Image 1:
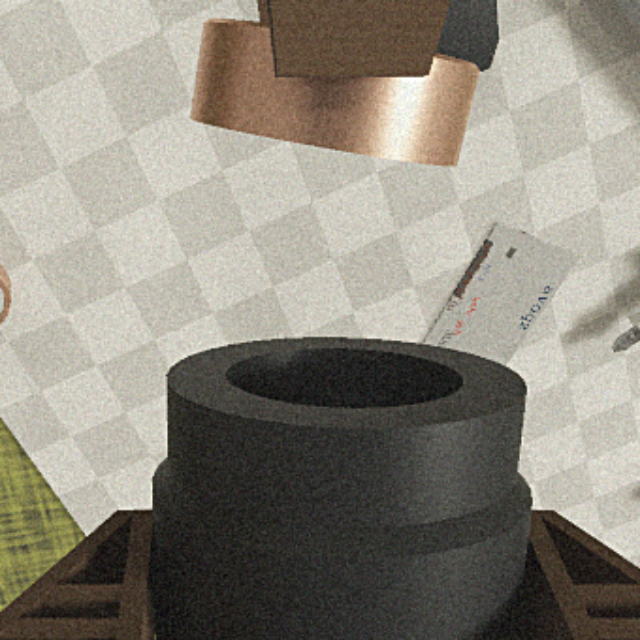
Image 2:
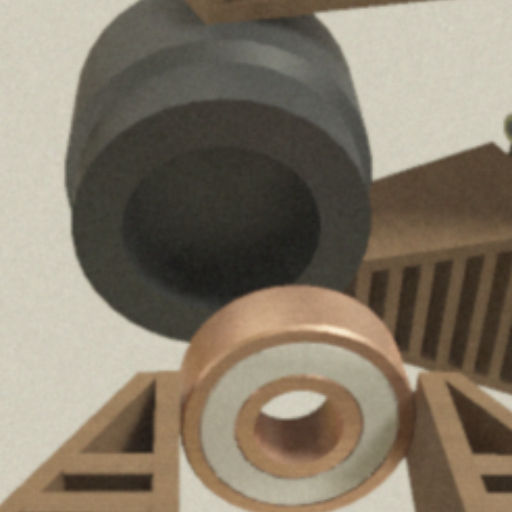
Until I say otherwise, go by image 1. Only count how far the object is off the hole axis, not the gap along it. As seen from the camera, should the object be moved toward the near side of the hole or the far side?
far
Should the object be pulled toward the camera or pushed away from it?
pushed
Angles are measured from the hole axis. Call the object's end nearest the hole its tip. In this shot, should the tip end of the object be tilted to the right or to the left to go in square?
It should be tilted to the right.
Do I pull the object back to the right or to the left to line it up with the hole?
right
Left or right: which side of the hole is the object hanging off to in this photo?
left
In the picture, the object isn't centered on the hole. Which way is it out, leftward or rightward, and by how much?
Leftward, 2.4 mm
